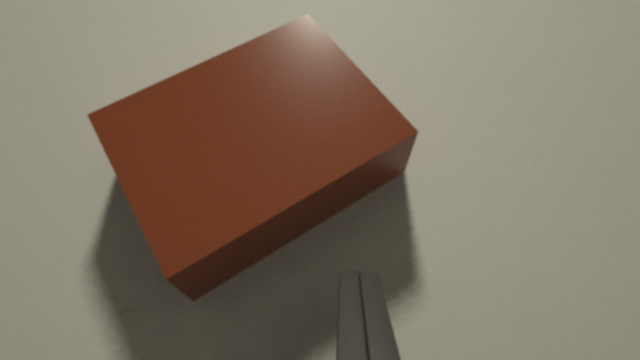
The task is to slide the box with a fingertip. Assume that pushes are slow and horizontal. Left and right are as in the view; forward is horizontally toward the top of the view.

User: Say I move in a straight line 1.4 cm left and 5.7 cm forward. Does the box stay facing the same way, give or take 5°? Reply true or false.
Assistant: false

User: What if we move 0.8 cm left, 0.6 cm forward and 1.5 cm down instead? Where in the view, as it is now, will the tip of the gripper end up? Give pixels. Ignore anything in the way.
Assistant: (333, 279)
